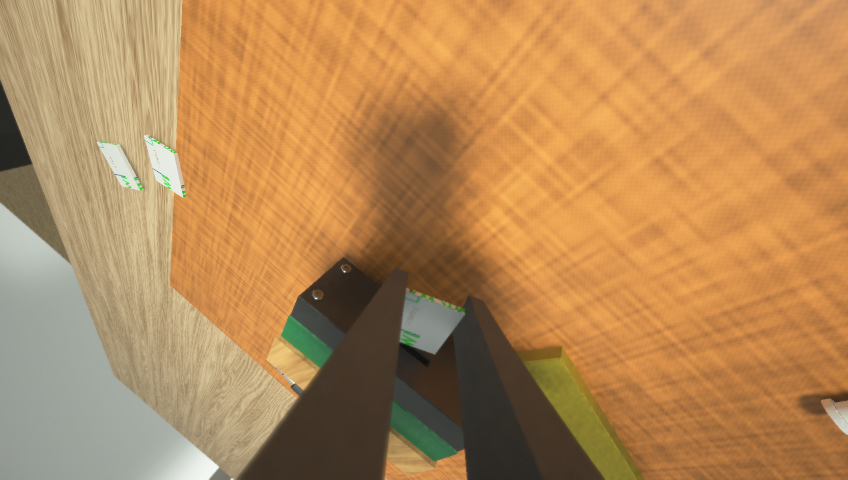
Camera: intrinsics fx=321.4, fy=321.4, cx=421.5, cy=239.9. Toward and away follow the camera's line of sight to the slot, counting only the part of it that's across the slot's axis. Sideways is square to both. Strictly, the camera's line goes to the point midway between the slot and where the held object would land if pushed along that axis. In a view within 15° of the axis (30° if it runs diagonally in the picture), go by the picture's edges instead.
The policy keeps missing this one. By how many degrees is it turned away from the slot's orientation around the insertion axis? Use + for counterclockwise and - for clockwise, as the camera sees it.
16°
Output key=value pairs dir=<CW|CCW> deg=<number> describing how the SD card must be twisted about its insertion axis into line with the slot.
dir=CW deg=16
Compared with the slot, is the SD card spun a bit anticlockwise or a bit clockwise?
anticlockwise
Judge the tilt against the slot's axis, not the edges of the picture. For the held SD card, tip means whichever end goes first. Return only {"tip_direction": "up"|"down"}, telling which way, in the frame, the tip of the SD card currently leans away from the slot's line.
{"tip_direction": "down"}
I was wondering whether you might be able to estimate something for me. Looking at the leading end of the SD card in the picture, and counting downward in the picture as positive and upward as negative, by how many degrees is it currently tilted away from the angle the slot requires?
+8°
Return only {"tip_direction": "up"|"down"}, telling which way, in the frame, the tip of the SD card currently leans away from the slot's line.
{"tip_direction": "down"}
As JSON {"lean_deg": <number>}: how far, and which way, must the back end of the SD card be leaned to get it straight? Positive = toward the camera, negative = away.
{"lean_deg": -3}
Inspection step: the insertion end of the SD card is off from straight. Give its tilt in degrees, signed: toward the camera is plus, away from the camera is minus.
-3°
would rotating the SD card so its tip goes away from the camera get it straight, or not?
no
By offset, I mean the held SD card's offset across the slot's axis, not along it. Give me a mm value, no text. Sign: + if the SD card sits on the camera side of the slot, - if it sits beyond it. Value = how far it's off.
1
